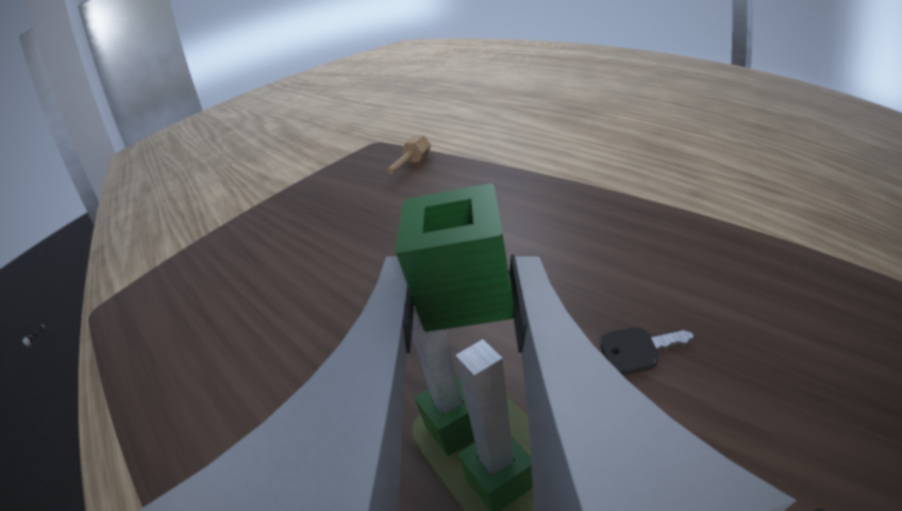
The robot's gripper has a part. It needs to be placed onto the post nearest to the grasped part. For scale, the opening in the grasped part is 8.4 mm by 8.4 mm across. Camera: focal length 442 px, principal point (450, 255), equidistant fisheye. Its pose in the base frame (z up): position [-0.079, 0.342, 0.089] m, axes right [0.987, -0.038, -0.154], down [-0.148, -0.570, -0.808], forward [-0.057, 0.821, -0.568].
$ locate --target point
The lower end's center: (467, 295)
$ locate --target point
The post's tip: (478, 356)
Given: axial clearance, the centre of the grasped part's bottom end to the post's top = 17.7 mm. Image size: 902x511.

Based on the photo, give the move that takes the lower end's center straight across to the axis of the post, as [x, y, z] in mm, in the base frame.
[0.1, -0.2, 0.0]
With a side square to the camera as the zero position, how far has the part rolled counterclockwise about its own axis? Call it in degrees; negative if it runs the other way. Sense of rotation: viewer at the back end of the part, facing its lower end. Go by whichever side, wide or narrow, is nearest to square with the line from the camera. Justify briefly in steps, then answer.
Across its lower end, its midline runs from (425, 302) to (511, 288)
Square to the camera, that would run from (425, 305) to (510, 284)
So it's rolled about 7° clockwise
=> -7
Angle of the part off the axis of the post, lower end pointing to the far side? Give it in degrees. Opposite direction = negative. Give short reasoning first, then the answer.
Lower end at (467, 295)
10 mm back along its center line: (457, 254)
If it were straight, that would be at (460, 253)
The difference has a component of 0.8 px to the near side
At about 3.17 px/mm, that's 0.8 / 3.17 = 0.3 mm
Its back end leans asin(0.3 / 10) = 2° that way, so its lower end points to the far side
=> 2
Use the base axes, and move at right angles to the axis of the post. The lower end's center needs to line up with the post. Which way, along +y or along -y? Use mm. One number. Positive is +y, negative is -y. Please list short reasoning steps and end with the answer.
Move right ≈ 0.1 mm, along [1.00, 0.04, 0.00]
Move to the far side ≈ -0.2 mm, along [-0.04, 1.00, 0.00]
y: 0.1 × 0.04 + -0.2 × 1.0 = -0.2 mm
=> -0.2
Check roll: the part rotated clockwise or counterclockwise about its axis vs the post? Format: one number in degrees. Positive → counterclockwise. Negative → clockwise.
-32
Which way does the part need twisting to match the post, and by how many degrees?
Counterclockwise, 32°
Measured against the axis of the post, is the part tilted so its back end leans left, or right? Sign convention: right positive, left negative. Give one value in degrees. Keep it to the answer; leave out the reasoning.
-3
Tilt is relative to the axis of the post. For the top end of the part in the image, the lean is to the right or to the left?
left
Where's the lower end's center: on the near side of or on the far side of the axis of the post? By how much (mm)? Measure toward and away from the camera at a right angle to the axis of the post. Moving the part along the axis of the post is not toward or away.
Far side, 0.2 mm
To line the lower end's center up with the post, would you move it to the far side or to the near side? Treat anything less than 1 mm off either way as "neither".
neither
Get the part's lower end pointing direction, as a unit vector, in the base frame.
[0.05, 0.03, -1.00]
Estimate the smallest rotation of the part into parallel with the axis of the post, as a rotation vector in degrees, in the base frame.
[-2, 3, 0]
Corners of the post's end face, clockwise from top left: (455, 355), (482, 339), (502, 357), (474, 375)
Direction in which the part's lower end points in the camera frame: [0.20, 0.78, 0.59]
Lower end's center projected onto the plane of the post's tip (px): (478, 356)
